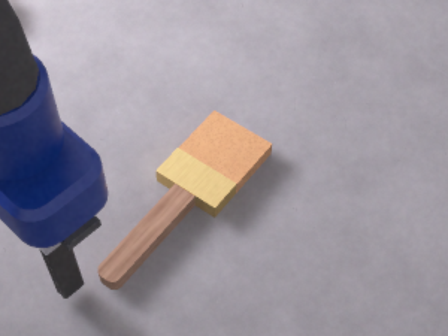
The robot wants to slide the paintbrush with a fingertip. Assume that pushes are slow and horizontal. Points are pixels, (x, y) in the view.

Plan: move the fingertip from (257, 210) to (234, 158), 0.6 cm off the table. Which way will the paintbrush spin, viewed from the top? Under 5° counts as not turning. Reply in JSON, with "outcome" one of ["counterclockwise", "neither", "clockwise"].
{"outcome": "counterclockwise"}
